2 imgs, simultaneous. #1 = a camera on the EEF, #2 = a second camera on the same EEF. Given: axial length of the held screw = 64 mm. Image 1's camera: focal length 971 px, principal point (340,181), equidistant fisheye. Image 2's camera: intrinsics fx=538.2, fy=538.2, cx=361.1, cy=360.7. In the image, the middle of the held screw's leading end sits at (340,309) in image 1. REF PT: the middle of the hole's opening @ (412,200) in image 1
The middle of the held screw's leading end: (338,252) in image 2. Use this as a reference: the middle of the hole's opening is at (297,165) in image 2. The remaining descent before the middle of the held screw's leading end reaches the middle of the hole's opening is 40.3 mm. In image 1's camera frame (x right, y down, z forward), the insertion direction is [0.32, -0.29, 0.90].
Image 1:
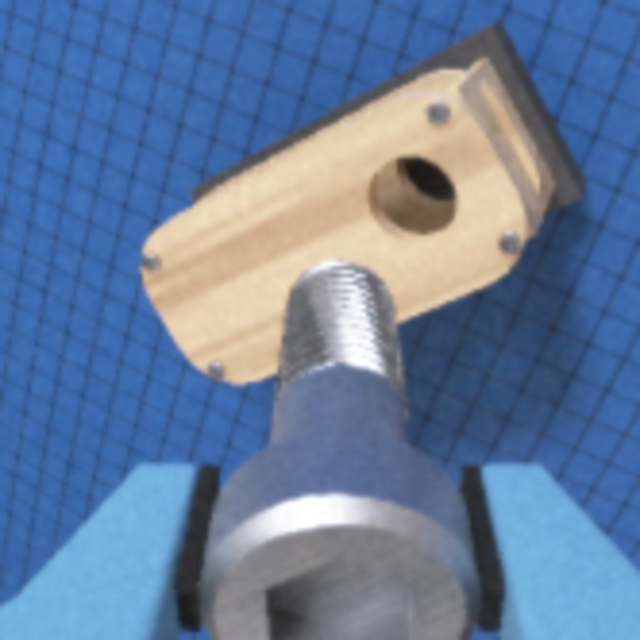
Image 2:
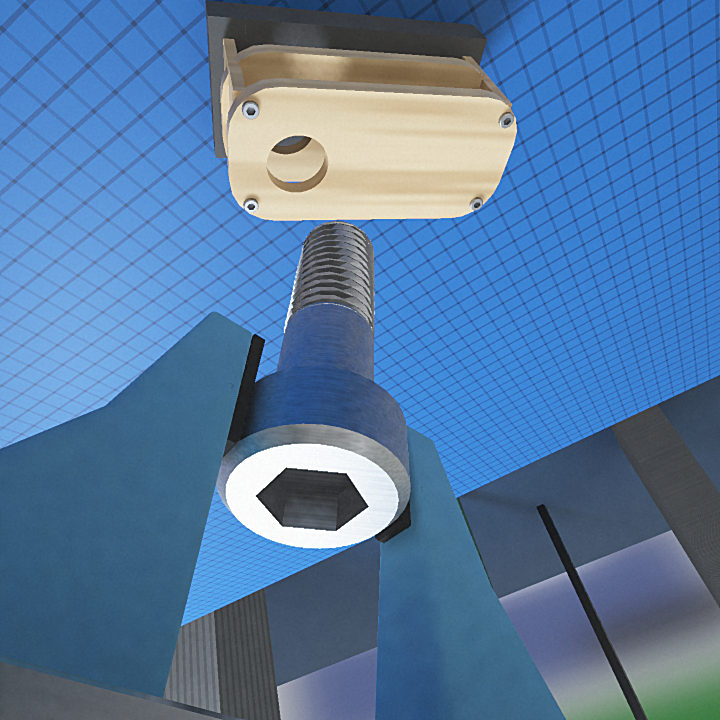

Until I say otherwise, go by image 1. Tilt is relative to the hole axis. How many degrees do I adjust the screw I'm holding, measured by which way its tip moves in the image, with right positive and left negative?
18°
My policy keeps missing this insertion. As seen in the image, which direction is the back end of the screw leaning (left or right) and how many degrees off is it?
Right, 18 degrees
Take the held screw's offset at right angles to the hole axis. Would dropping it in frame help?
No
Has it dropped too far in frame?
Yes
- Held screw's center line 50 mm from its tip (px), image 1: (340,522)
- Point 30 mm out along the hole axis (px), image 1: (363,261)
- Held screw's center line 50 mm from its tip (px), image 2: (320,419)
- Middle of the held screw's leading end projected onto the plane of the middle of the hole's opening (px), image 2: (306,155)
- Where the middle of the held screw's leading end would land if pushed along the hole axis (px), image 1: (410,218)
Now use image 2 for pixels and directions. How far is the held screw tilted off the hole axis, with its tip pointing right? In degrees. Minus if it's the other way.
12
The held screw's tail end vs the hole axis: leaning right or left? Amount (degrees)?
Left, 12°
